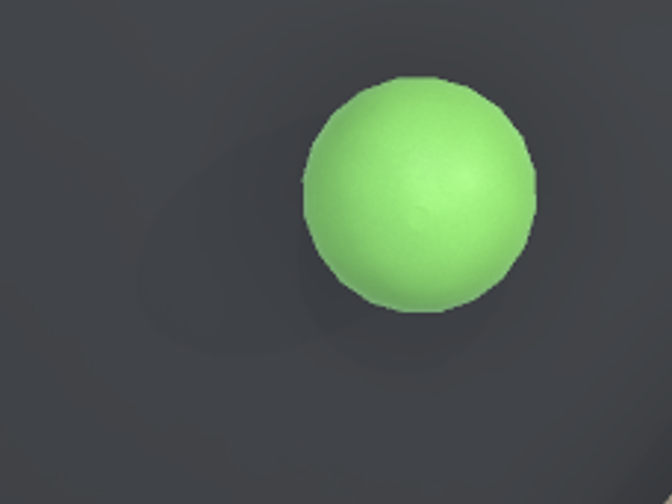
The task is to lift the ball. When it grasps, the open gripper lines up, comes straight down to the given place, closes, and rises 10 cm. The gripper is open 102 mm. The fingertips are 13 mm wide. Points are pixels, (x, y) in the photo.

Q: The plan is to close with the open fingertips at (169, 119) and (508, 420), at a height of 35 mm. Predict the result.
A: It slips out as the fingers close.
